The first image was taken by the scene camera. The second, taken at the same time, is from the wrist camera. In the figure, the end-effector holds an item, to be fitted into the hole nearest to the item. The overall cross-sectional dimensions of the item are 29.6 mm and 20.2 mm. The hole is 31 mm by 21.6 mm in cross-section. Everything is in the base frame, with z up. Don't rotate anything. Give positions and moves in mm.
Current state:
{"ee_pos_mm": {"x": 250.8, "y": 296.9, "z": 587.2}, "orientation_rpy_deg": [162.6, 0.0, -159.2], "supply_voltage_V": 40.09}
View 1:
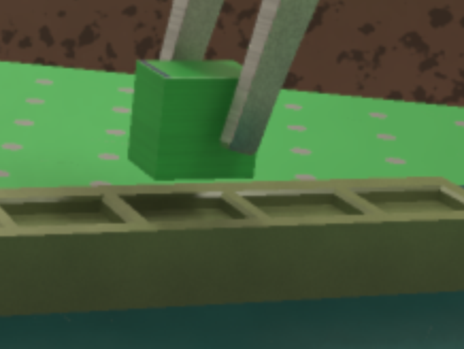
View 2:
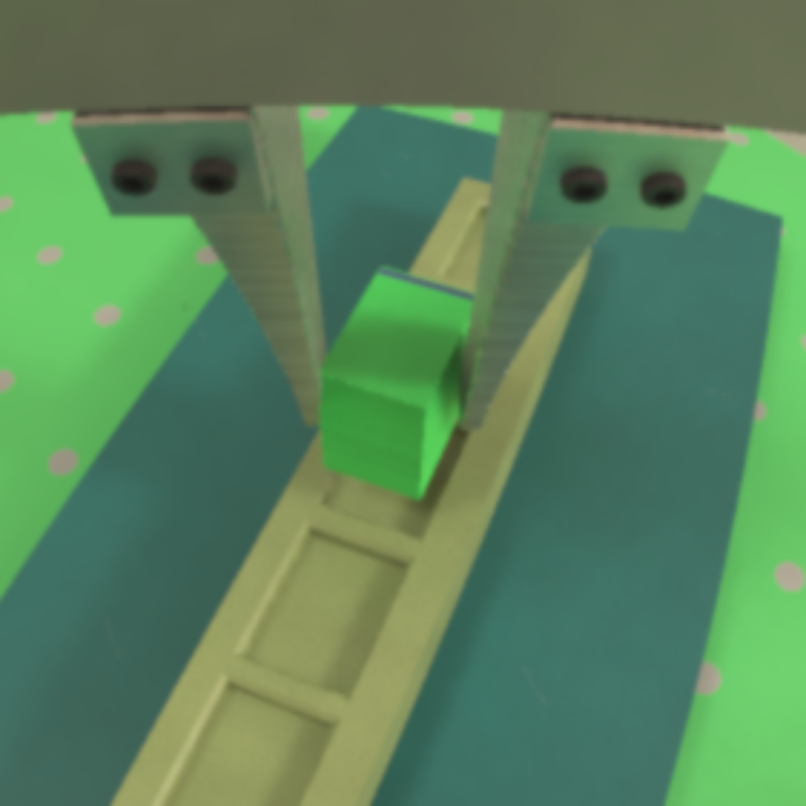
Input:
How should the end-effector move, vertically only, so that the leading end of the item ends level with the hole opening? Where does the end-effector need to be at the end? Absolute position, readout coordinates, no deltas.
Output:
{"x": 250.8, "y": 296.9, "z": 576.2}

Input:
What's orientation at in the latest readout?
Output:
[162.6, 0.0, -159.2]
